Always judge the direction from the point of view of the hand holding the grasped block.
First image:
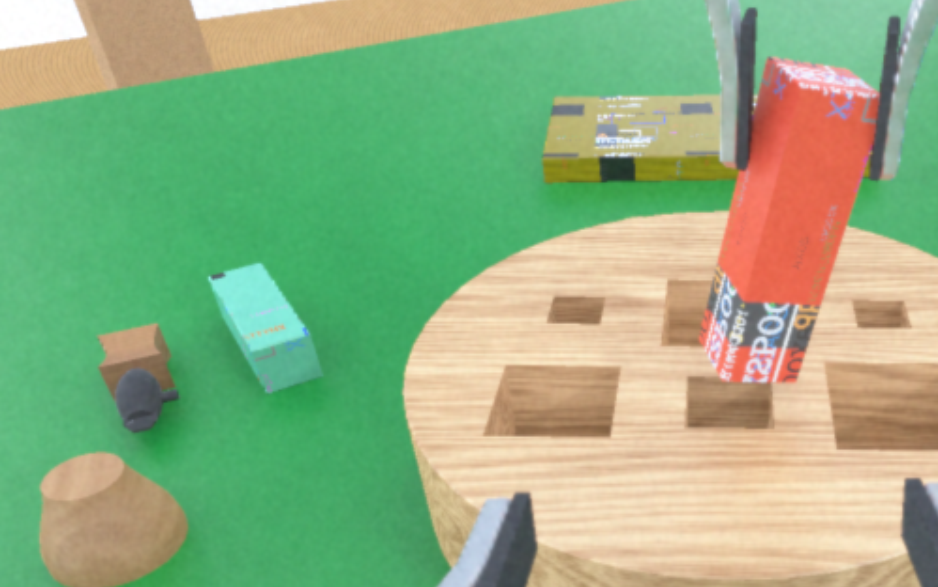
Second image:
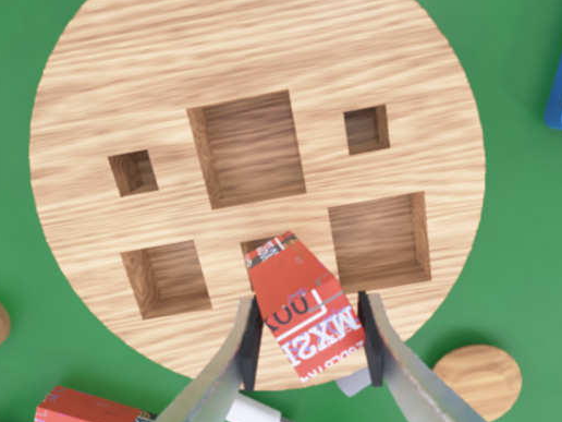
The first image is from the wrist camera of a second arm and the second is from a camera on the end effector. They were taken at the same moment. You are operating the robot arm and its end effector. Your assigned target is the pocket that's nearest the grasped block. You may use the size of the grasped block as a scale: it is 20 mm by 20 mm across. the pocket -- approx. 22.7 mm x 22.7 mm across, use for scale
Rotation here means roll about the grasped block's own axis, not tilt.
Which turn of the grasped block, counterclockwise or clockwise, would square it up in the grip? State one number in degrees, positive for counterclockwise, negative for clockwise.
-27
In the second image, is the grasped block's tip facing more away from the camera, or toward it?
away
